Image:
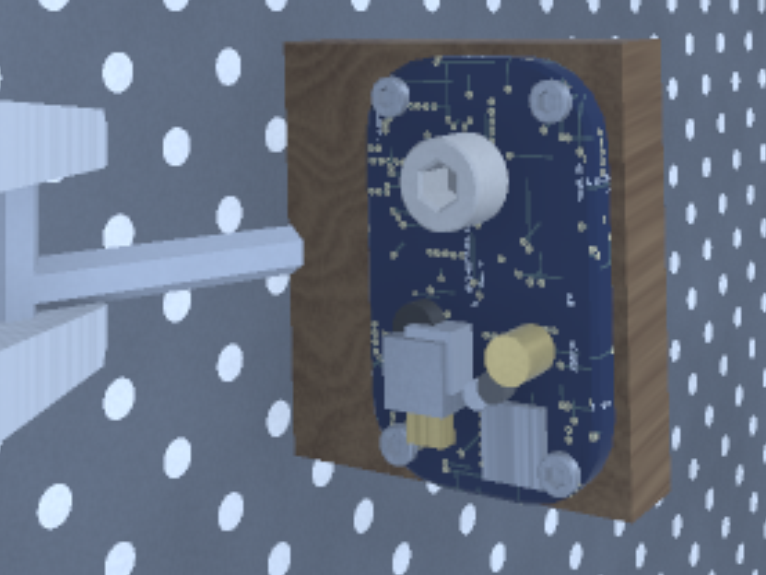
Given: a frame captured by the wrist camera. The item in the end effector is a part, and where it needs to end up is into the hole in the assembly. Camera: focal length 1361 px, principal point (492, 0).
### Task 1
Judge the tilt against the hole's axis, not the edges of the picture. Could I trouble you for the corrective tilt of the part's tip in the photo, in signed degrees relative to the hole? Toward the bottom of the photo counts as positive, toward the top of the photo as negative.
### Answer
-7°

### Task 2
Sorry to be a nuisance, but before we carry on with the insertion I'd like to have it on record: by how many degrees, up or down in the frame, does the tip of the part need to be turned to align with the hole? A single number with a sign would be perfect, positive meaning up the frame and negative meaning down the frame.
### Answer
+7°

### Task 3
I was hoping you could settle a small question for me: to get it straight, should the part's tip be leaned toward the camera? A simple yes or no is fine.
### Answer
No

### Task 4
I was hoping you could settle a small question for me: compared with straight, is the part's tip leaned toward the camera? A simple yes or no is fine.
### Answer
Yes

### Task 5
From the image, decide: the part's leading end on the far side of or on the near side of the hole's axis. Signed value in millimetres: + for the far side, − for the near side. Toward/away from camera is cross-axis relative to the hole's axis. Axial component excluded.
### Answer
3.4

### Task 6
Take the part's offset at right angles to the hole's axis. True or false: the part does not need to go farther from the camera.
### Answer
True

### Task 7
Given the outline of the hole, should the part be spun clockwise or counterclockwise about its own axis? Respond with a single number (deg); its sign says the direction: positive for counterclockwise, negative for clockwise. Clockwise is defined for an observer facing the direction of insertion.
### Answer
1
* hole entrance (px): (437, 185)
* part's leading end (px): (293, 249)
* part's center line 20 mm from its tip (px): (128, 271)
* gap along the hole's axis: 26.3 mm
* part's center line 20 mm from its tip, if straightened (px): (167, 284)
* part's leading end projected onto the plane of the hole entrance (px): (422, 213)
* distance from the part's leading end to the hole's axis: 4.5 mm
